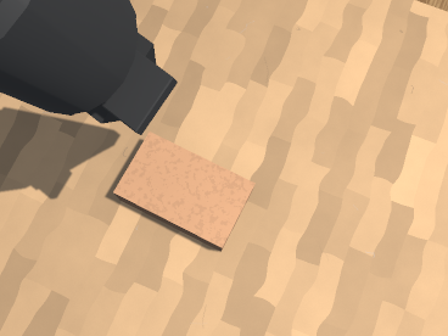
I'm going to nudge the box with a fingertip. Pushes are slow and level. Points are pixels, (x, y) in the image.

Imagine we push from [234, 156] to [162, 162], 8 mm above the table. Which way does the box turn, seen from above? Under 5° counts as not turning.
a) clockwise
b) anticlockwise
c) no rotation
b
